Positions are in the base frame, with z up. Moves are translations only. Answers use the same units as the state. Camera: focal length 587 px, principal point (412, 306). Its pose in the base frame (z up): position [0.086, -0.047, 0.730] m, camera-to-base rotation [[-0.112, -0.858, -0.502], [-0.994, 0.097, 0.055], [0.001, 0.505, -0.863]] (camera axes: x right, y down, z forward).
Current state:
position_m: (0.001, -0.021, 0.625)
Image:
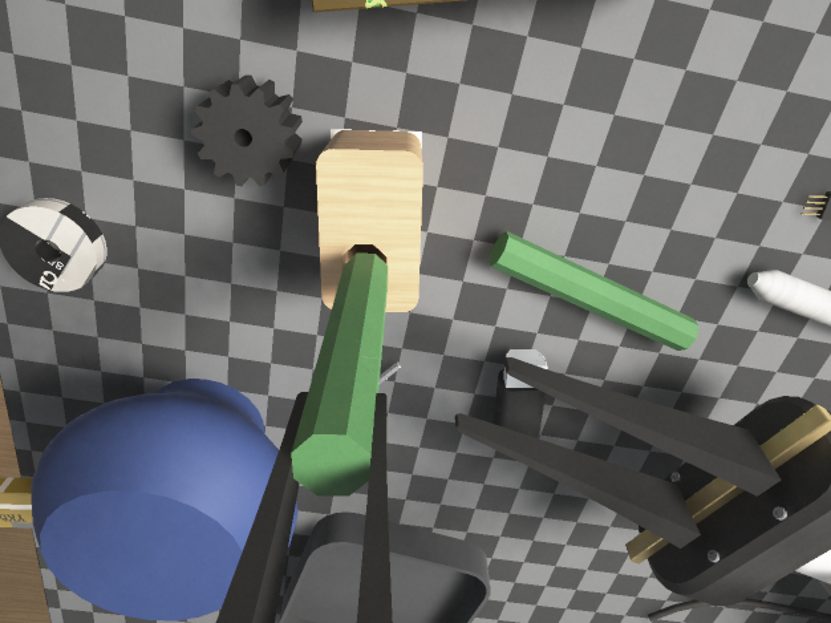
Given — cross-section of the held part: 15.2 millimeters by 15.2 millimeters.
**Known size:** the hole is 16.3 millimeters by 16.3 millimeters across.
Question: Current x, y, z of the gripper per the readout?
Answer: (0.001, -0.021, 0.625)
